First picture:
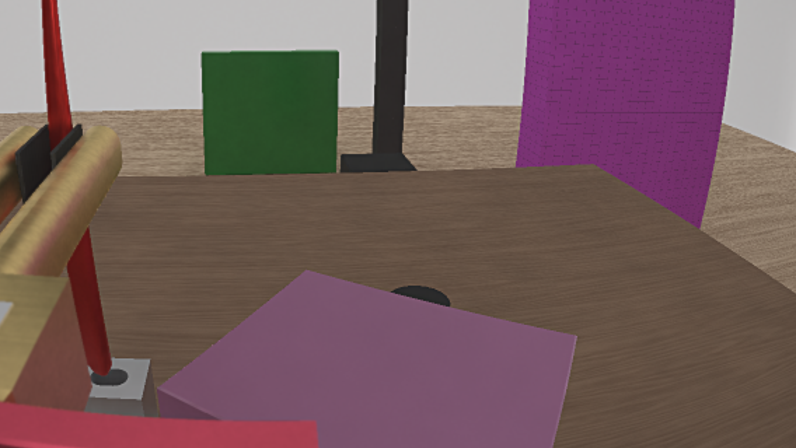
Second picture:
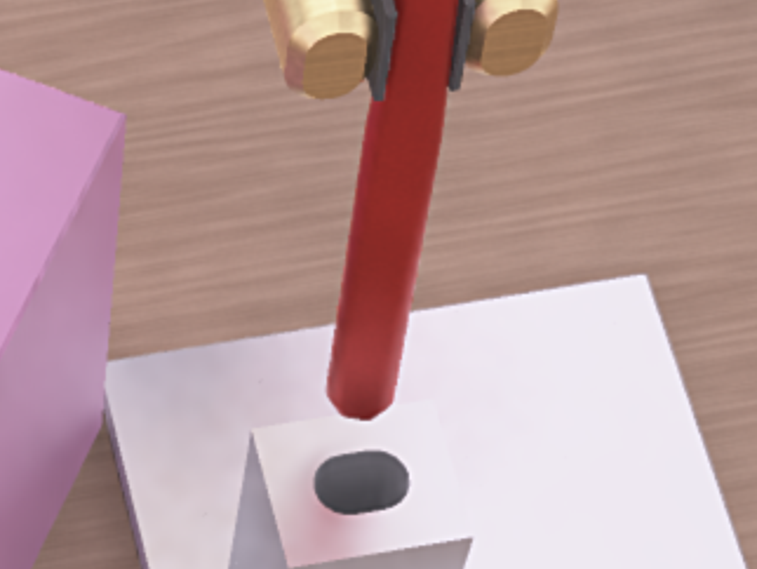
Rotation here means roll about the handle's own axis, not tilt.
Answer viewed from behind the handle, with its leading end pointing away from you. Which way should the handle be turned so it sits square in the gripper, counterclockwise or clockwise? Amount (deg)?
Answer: 22 degrees counterclockwise
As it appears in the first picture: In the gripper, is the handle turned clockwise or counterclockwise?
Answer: Clockwise
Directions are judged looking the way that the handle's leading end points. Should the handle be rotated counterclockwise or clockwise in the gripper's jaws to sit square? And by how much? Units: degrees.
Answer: 22 degrees counterclockwise
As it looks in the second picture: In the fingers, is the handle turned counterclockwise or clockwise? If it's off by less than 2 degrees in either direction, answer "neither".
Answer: Clockwise
